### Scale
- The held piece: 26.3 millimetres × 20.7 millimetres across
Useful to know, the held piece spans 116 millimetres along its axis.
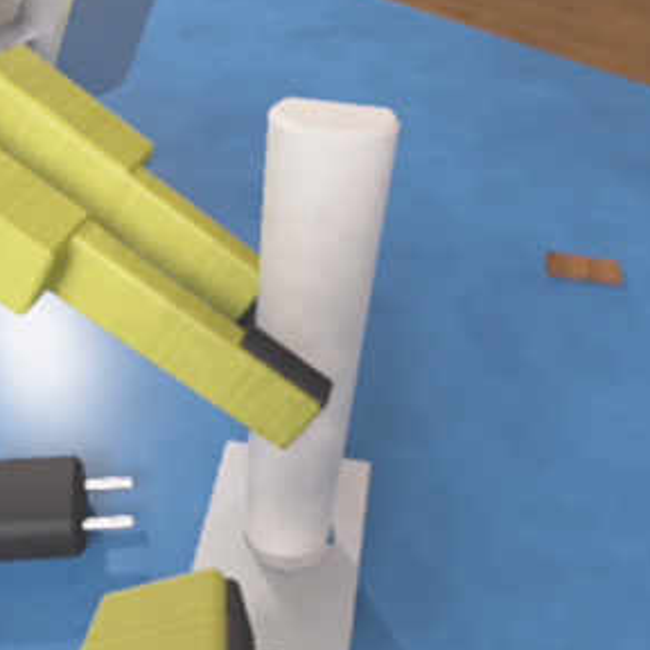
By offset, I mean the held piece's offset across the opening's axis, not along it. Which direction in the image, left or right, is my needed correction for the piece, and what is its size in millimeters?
Right, 1.1 mm
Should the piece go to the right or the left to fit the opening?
It should go to the right.
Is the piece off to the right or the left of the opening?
It's off to the left.
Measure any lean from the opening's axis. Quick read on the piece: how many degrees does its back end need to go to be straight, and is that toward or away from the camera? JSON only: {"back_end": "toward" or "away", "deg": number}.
{"back_end": "toward", "deg": 10}
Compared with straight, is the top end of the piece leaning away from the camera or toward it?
Away
